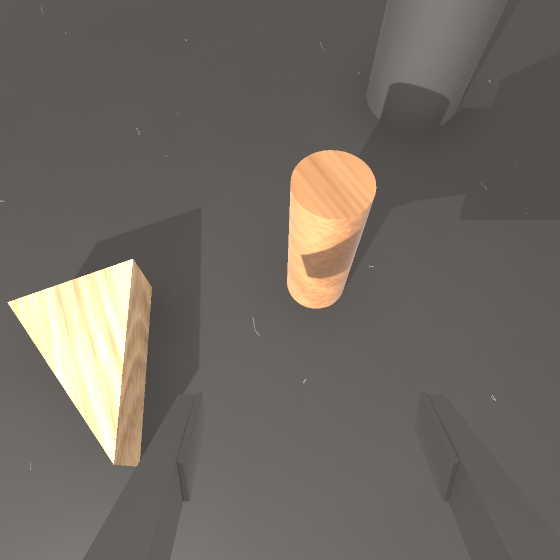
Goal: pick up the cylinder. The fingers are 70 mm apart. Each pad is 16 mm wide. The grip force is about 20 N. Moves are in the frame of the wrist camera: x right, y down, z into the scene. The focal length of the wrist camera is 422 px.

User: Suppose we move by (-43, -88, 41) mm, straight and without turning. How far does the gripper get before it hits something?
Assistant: About 82 mm

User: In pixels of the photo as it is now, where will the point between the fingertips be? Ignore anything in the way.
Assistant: (202, 175)

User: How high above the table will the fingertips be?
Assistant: 98 mm
